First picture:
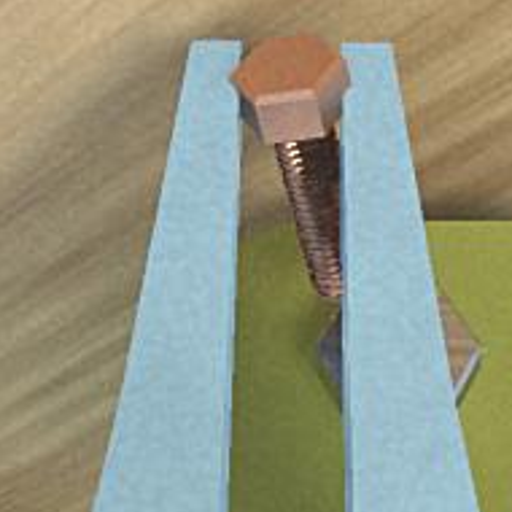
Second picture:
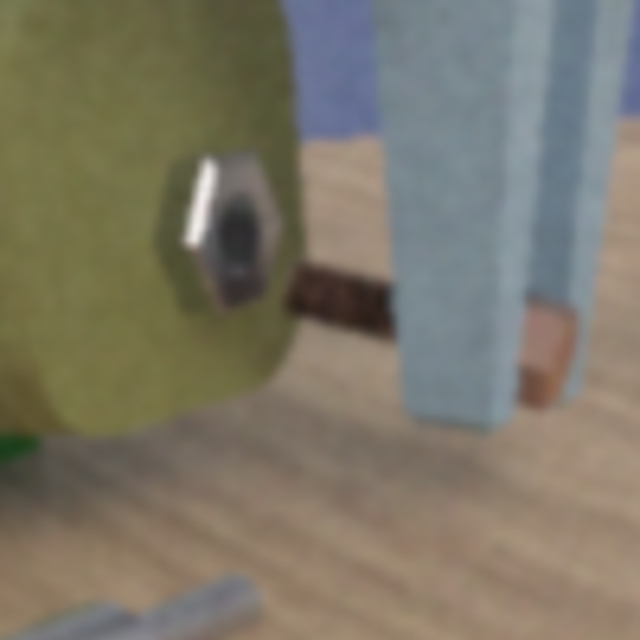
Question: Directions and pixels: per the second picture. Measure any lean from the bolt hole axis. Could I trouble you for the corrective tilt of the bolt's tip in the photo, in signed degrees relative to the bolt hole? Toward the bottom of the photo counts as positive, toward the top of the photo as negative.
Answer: +13.4°

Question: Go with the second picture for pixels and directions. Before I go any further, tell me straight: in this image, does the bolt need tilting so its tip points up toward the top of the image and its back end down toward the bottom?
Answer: No

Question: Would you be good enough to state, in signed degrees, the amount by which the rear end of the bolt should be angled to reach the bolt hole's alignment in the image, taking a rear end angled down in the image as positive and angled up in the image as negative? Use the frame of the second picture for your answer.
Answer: -13.4°

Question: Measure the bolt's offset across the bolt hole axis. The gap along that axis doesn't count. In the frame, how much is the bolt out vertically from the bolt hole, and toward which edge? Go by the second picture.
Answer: 3.9 mm, toward the bottom edge

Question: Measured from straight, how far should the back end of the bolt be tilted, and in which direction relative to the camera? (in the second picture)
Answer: 14.8°, toward the camera

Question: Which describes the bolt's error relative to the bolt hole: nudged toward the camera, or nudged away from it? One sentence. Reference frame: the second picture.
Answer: It's nudged away from the camera.

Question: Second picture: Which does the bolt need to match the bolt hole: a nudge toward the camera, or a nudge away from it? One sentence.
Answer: It needs a nudge toward the camera.

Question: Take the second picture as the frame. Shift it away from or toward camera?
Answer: Toward
